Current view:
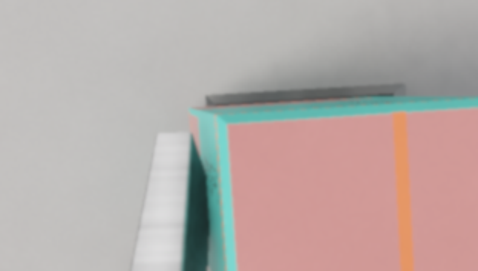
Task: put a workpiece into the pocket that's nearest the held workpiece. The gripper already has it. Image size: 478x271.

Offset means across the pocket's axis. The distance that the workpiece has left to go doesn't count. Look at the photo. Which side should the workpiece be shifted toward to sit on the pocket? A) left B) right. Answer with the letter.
B

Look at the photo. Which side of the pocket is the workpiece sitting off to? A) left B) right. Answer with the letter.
A

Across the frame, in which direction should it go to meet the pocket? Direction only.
right
